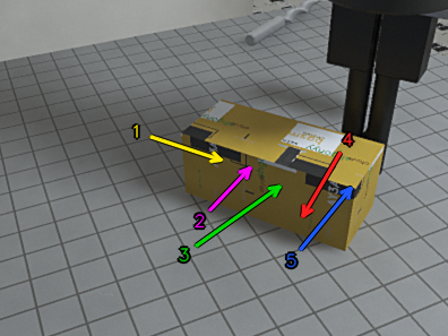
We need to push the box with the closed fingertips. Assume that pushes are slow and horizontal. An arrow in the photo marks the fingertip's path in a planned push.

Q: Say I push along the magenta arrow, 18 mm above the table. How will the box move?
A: It slides, and turns clockwise by about 20° (seen from above).
